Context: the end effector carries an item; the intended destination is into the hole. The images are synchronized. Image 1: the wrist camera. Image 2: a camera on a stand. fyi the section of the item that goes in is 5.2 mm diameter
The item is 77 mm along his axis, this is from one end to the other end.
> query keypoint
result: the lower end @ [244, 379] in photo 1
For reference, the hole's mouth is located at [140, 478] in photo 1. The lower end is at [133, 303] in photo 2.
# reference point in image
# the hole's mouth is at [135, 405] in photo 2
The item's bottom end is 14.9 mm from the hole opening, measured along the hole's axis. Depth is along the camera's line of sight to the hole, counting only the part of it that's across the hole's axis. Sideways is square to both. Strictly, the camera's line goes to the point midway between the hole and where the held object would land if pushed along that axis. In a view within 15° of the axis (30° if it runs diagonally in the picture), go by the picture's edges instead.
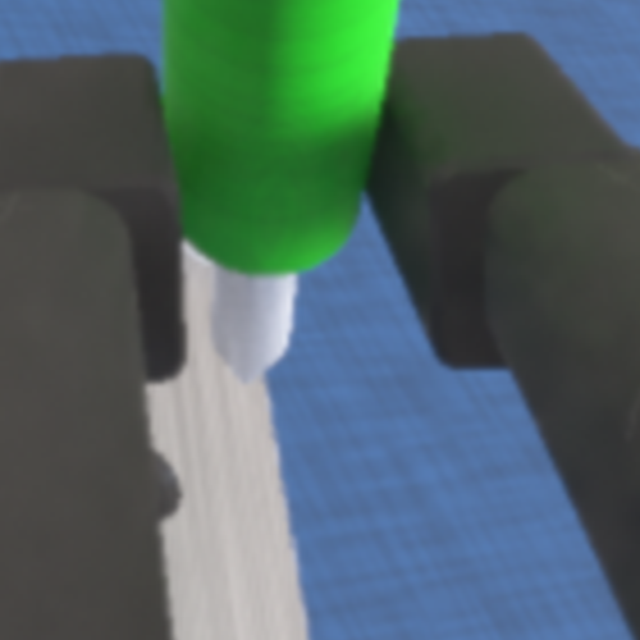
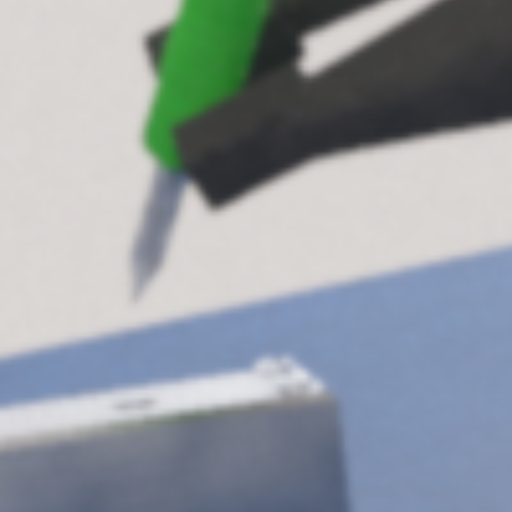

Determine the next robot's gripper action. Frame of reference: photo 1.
Tilt the item's tail end 13.6° right and 31.2° to the far side, pivoting on its lower end. Move the item 0.9 mm left and 1.1 mm to the far side. Then guide it straight in.
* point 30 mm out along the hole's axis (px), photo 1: [358, 231]
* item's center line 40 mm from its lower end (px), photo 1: [271, 78]
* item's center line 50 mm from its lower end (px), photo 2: [219, 16]
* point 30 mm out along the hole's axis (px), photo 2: [111, 200]
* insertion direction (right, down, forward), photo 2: [0.12, 0.95, 0.28]
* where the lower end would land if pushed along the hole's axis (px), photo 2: [144, 403]
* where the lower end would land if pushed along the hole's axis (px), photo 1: [142, 494]
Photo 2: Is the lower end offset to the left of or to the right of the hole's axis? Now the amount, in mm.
right, 1.4 mm
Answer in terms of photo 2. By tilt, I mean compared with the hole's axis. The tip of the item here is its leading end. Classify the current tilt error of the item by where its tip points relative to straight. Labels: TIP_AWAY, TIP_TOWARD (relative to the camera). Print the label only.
TIP_AWAY
